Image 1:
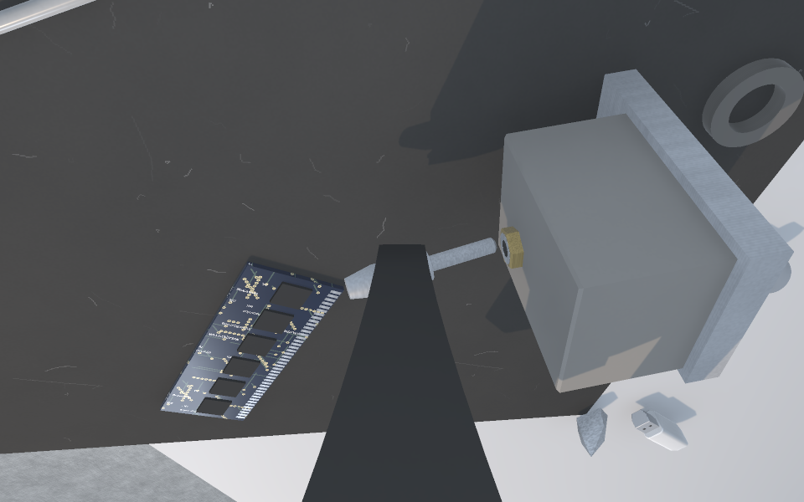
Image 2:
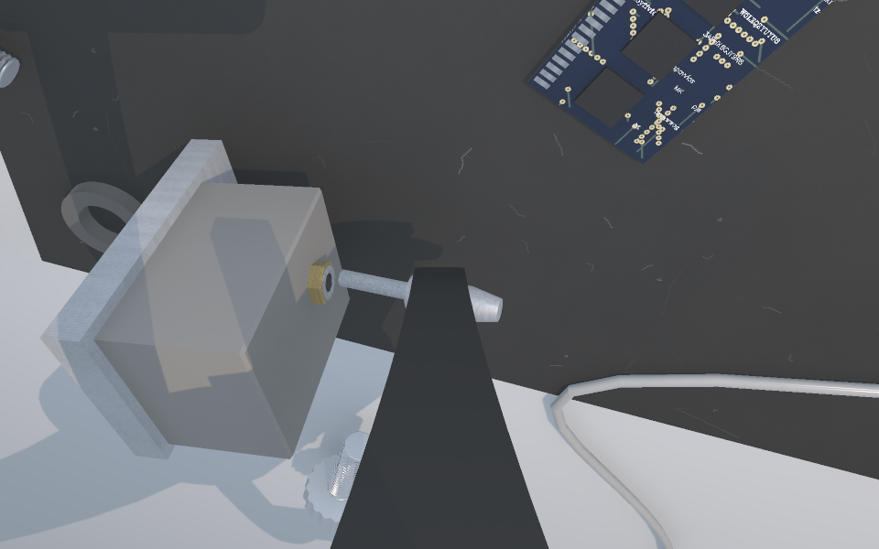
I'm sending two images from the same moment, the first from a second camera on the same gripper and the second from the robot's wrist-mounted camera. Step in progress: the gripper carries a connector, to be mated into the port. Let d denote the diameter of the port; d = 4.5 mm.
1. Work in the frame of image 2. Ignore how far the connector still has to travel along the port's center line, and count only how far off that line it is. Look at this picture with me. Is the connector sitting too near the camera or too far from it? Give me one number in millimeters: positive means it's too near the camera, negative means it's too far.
-1.4 mm

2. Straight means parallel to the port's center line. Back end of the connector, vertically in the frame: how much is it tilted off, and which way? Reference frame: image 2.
7°, down

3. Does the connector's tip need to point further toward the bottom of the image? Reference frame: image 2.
Yes

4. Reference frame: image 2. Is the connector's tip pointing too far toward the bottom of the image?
No

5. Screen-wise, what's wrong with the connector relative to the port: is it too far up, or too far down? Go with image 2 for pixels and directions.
It's too far up on the screen.

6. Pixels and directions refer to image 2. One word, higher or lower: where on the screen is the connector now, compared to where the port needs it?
higher

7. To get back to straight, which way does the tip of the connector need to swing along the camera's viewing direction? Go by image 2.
Toward the camera

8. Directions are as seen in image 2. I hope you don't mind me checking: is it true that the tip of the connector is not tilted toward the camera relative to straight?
Yes
